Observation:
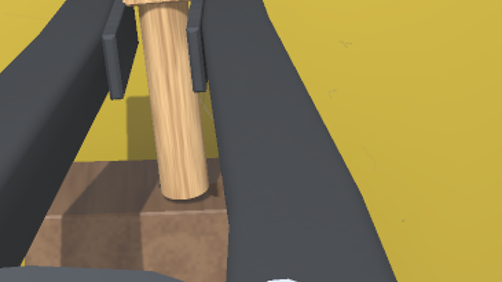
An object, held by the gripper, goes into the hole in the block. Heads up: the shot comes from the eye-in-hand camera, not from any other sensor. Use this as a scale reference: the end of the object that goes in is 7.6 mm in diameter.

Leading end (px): (185, 187)
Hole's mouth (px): (231, 189)
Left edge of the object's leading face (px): (161, 190)
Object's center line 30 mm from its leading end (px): (163, 10)
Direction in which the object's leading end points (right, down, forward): [0.07, 0.95, 0.30]
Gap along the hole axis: 1.8 mm
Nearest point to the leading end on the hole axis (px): (231, 178)
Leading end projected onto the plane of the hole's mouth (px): (185, 198)
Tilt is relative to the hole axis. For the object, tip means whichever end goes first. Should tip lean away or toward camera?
toward
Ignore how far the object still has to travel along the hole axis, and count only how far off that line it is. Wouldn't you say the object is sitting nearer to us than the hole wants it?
Yes
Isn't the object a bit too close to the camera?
Yes
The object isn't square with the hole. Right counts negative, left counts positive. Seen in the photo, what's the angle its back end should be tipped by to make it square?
-6°
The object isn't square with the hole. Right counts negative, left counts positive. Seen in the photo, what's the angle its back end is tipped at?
6°
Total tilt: 11 deg
